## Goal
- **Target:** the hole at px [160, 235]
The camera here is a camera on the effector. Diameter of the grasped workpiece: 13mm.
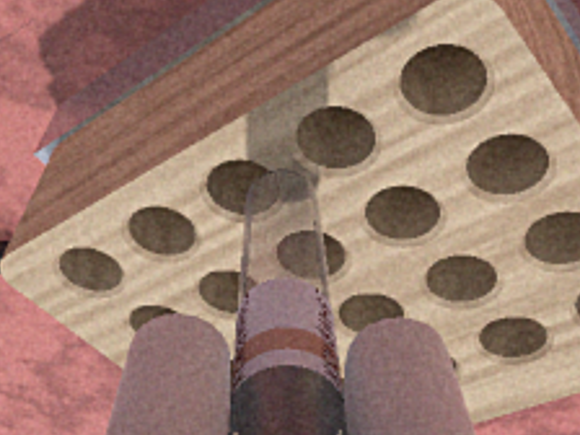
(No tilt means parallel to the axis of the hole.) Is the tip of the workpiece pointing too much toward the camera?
No
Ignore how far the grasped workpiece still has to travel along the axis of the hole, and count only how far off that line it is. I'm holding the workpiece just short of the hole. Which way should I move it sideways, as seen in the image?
Left.
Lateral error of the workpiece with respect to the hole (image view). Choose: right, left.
Right
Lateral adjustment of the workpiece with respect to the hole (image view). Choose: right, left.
Left
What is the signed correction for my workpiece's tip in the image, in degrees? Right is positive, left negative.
2°
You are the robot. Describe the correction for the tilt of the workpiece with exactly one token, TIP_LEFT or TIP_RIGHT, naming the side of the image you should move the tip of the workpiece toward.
TIP_RIGHT
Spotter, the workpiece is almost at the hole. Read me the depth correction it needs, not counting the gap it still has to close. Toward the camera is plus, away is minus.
-19.2 mm
